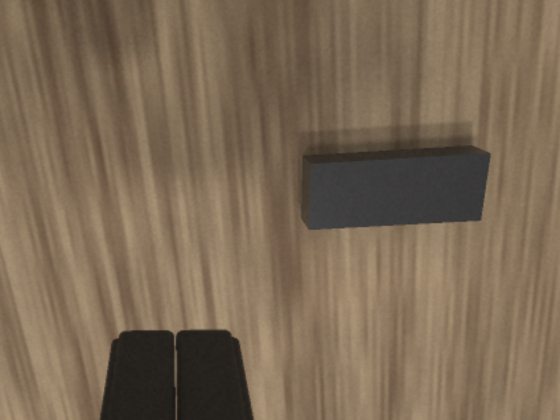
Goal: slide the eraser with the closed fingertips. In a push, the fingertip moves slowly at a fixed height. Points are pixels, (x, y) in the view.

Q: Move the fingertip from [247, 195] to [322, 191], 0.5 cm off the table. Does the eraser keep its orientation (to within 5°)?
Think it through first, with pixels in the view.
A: In the view, it goes mostly right.
The center of mass is at [390, 187].
The push's line passes through the center of mass.
Pushing right, through the center of mass, slides it with almost no turn.
Answer: Yes
